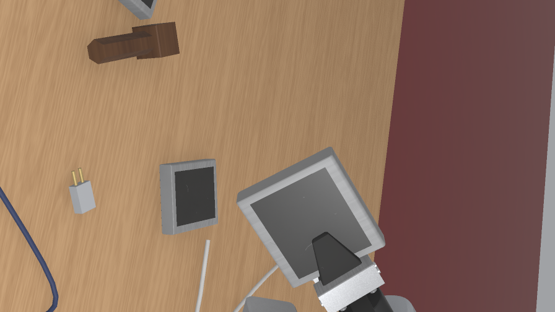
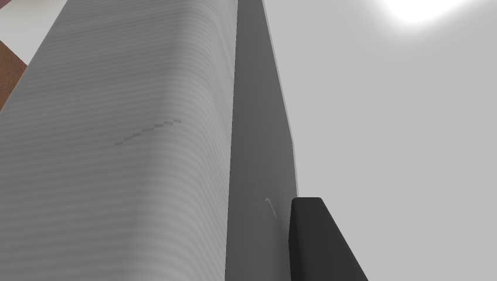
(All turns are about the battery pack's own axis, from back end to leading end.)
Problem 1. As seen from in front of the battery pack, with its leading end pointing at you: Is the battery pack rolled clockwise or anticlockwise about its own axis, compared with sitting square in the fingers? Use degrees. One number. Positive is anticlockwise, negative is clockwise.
-11

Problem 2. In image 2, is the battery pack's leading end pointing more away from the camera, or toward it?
Away

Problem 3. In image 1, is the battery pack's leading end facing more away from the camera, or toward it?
Toward
